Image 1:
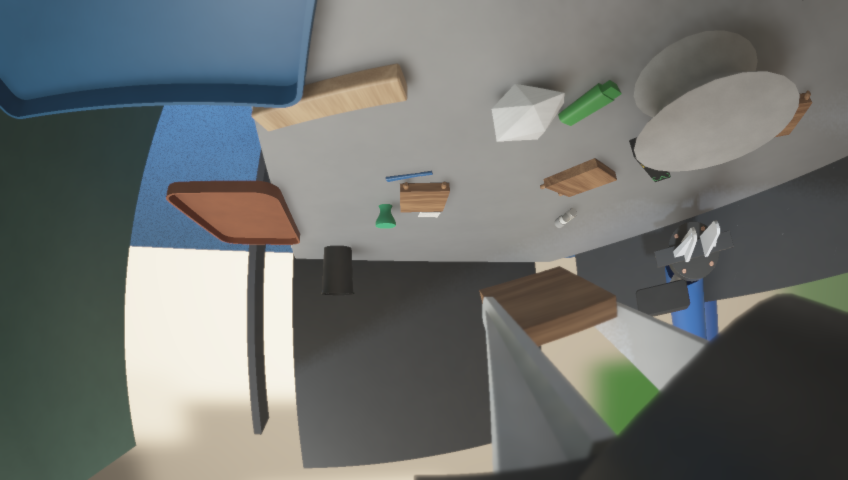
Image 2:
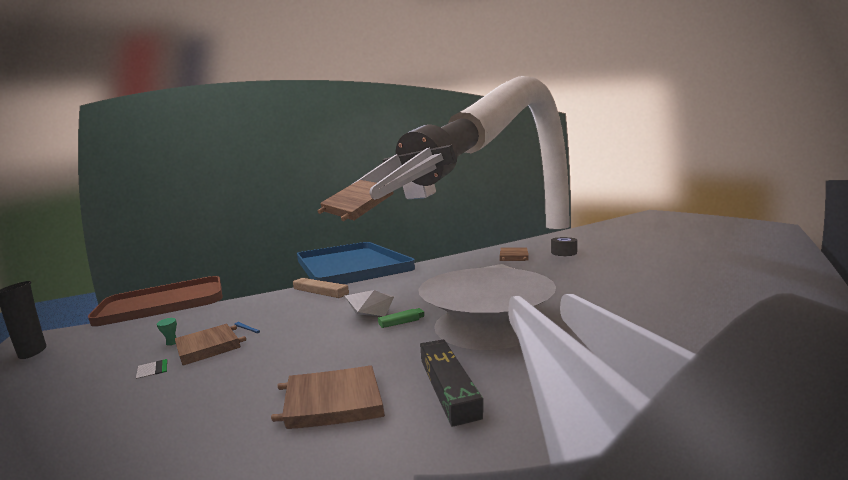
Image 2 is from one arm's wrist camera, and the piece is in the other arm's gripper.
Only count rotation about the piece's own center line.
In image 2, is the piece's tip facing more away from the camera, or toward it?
Toward
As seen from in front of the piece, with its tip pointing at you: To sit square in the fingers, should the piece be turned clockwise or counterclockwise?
Counterclockwise
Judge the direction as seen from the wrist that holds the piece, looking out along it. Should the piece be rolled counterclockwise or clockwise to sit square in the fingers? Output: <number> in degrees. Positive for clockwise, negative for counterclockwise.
+15.2
